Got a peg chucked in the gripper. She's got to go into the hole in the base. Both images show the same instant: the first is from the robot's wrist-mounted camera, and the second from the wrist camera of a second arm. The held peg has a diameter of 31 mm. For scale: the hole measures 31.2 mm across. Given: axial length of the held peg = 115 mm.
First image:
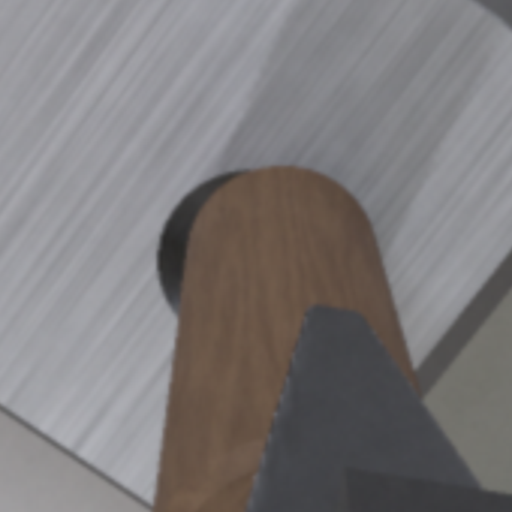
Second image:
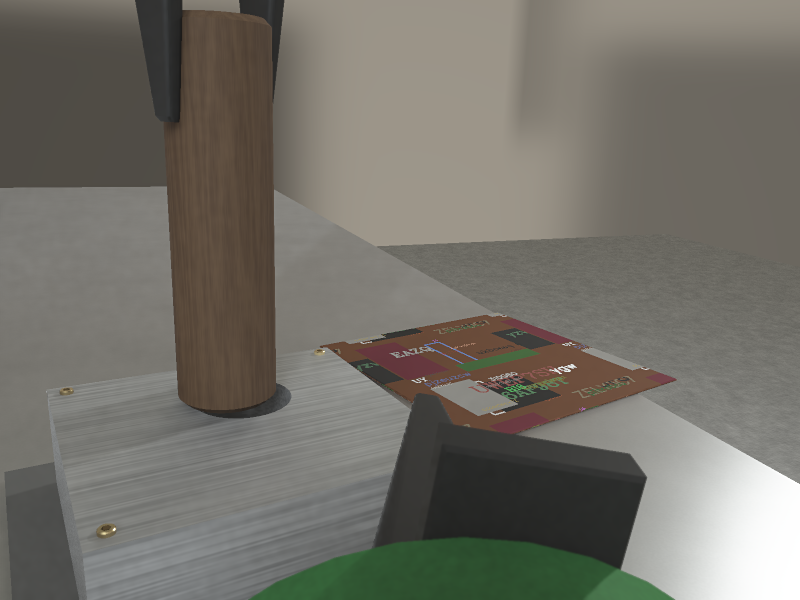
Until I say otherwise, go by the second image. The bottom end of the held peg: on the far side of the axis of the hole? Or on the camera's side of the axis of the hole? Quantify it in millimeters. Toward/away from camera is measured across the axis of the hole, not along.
far side, 2 mm
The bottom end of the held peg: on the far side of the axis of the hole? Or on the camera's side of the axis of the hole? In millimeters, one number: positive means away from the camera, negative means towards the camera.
2
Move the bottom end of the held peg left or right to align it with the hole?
right
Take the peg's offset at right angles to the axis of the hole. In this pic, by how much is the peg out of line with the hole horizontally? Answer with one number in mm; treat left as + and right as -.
+5 mm
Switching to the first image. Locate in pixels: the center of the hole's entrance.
[251, 262]
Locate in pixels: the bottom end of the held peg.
[282, 254]
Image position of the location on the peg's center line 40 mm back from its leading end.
[288, 334]
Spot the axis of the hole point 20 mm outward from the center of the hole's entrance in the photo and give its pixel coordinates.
[252, 299]
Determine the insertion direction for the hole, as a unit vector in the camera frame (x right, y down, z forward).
[0.00, -0.23, 0.97]
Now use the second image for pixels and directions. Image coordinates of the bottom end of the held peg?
[228, 395]
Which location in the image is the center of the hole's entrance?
[243, 397]
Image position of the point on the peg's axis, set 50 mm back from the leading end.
[223, 244]
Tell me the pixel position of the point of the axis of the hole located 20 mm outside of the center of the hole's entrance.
[241, 339]
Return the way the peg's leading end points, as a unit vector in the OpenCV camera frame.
[-0.04, 0.96, 0.27]
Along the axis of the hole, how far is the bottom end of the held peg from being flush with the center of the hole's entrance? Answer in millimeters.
0 mm
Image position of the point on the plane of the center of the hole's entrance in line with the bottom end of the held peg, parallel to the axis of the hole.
[228, 396]
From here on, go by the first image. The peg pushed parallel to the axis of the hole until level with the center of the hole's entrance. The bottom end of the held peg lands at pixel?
[282, 254]
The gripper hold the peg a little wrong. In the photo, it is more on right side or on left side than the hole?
Right side
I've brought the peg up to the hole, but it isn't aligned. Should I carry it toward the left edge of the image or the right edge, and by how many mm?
The left edge, 5 mm
